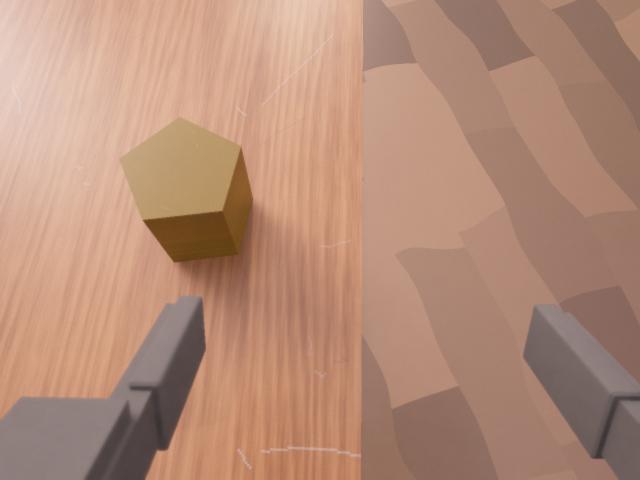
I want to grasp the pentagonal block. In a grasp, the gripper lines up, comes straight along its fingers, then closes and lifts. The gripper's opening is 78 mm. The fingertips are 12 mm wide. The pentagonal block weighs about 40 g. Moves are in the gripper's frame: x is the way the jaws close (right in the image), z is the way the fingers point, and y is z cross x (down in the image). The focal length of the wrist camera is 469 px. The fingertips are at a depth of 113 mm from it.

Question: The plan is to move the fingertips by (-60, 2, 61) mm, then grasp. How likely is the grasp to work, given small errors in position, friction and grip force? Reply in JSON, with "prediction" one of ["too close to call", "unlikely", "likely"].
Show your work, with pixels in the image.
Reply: Open fingertips: (76, 234) and (293, 240)
Their height above the table: 20 mm
Way in: clear.
The fingers overlap it by 9 mm from their tips.
Width at the pads: 28 mm
Once gripped, the pads press on it about 20° from head-on.
Weight: about 40 g
Center of mass: (193, 196)
The pads can hold that.
Answer: {"prediction": "likely"}
